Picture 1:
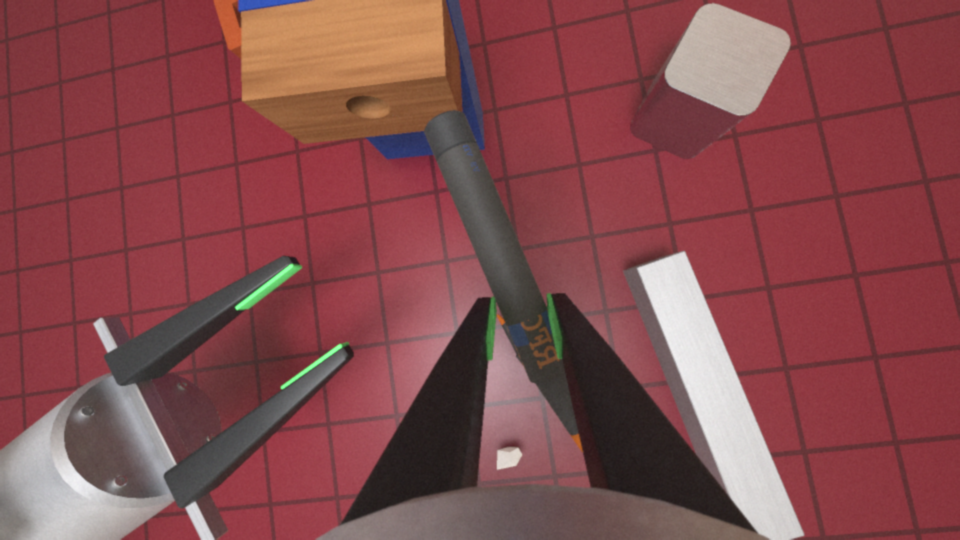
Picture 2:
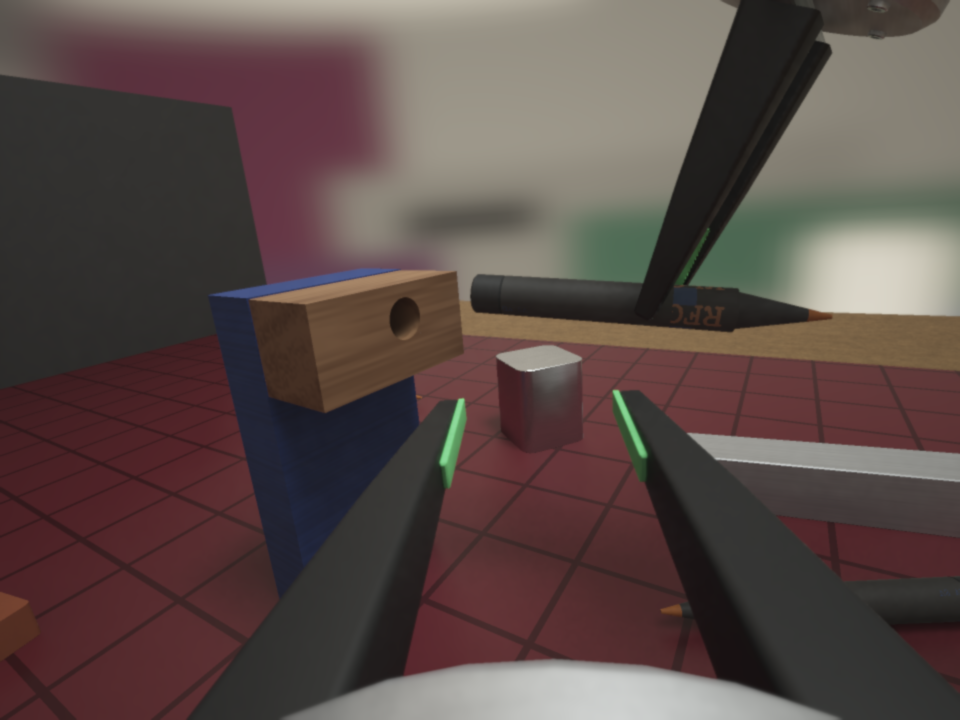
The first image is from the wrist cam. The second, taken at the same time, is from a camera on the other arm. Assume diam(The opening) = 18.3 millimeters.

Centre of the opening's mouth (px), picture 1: [368, 107]
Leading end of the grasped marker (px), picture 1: [443, 122]
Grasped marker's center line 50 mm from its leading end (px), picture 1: [492, 236]
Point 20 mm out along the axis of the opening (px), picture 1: [370, 153]
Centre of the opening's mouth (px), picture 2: [405, 318]
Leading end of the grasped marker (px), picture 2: [475, 293]
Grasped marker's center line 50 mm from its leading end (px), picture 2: [586, 300]
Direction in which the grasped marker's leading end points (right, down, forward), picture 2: [-0.96, -0.10, 0.28]
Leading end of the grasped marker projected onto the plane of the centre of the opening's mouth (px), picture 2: [453, 292]
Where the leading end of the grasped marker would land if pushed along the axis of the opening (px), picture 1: [442, 91]
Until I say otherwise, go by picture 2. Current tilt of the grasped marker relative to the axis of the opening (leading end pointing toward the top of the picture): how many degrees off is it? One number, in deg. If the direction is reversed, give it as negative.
0
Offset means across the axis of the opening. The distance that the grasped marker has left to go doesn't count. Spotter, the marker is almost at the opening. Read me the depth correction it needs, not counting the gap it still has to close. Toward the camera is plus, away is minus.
+31.3 mm
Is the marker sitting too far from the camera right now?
Yes
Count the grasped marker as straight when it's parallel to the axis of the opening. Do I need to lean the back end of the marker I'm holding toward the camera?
Yes.
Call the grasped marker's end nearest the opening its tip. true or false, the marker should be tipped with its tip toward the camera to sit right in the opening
false
